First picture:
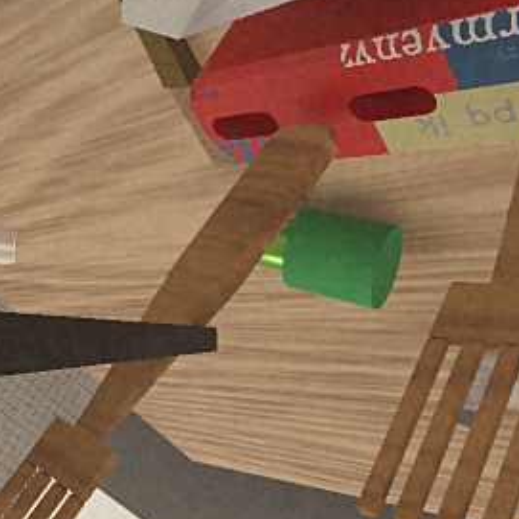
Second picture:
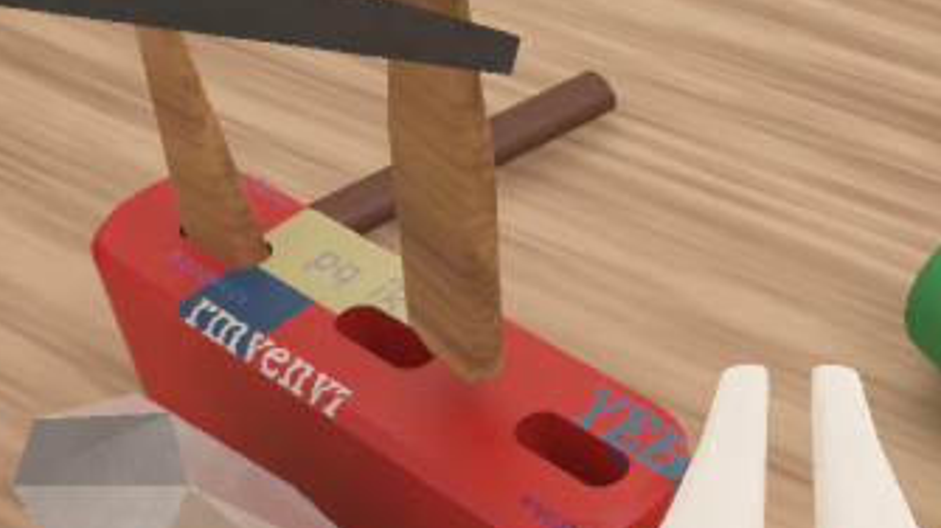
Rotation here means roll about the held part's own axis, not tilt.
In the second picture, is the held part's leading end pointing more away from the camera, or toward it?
Away

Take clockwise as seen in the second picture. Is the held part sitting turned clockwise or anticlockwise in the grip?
Clockwise

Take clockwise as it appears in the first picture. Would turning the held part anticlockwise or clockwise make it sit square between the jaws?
Anticlockwise

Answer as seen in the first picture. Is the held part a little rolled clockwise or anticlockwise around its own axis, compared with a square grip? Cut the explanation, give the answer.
Clockwise
